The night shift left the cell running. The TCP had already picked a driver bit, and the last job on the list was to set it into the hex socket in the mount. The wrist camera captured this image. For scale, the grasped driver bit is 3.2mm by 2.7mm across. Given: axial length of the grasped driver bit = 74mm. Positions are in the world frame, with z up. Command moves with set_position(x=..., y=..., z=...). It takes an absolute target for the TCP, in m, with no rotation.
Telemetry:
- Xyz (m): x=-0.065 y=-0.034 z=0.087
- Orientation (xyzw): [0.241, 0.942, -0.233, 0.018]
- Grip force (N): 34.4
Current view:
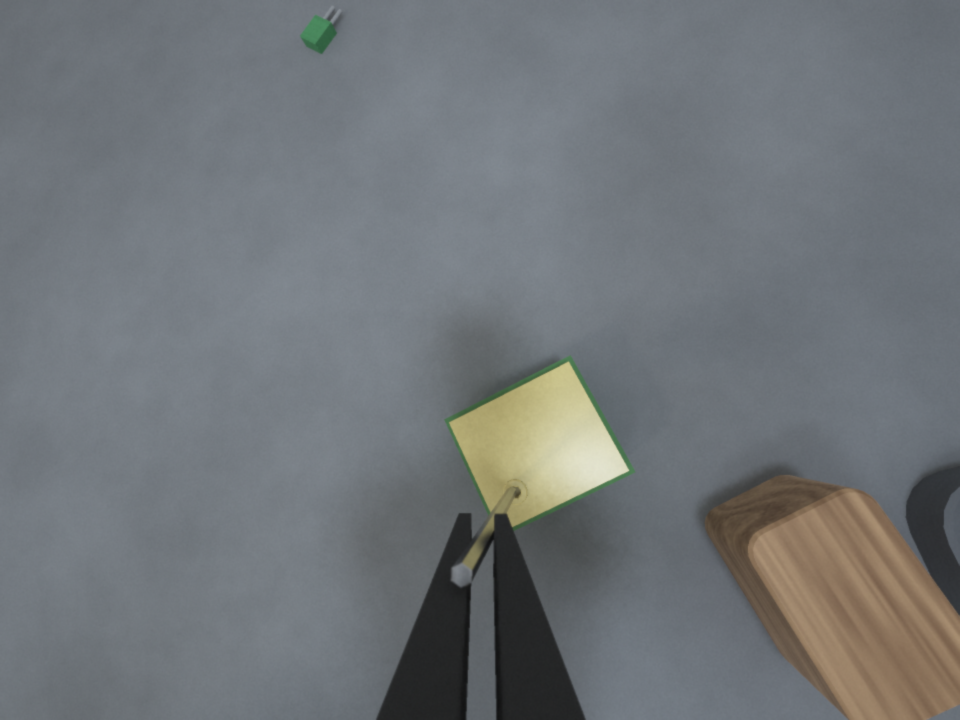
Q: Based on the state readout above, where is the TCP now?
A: x=-0.065 y=-0.034 z=0.087
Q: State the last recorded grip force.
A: 34.4 N
